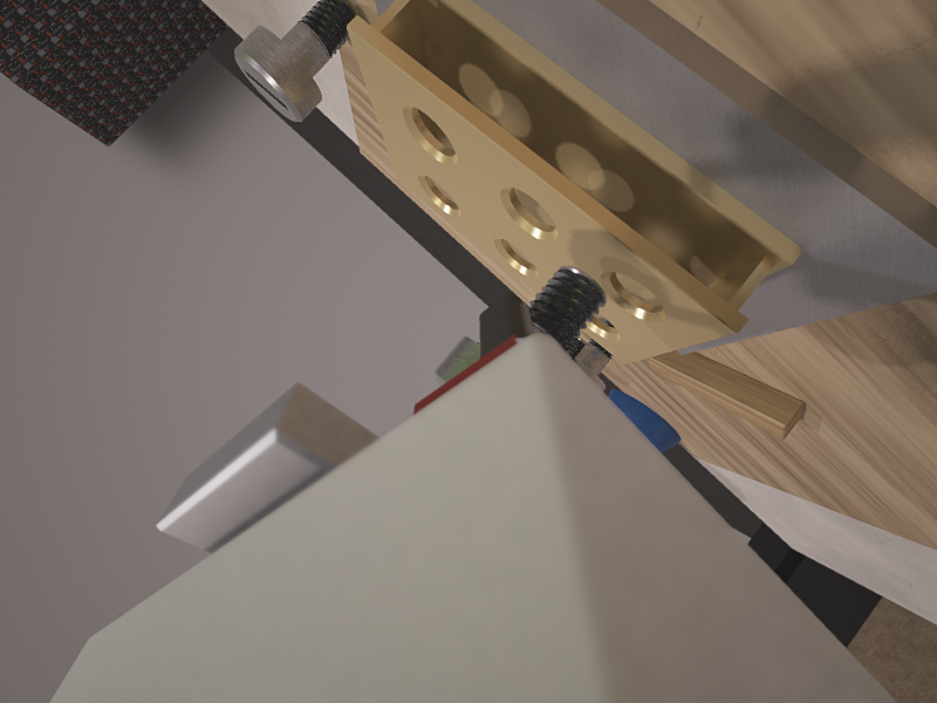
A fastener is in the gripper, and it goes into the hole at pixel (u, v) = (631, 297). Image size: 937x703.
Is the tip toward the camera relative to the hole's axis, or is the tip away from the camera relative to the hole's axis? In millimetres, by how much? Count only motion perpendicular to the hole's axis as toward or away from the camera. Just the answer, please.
9 mm toward

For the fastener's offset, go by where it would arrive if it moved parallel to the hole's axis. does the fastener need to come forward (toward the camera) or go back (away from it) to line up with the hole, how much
back, 9 mm

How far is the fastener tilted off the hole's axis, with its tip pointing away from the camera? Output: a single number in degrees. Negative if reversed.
-1.5

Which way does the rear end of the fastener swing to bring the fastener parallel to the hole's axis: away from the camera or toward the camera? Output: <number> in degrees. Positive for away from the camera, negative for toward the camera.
-1.5

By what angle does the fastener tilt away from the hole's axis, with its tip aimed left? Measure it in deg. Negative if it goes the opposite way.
-0.1

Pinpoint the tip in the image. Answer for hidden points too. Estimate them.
(583, 283)

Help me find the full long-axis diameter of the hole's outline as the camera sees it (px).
63

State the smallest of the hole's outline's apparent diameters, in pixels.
25

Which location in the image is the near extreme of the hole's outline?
(641, 288)

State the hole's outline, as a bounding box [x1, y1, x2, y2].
[605, 276, 658, 317]

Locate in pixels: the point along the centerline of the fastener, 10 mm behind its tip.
(559, 312)

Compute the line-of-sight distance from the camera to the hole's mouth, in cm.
13.5 cm

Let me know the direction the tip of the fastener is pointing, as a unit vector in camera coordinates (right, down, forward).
[0.65, -0.76, 0.06]

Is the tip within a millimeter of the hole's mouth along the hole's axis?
no

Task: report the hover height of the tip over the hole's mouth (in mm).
9

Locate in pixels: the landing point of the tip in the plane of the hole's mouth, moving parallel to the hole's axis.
(604, 259)

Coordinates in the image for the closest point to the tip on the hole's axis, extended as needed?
(612, 320)
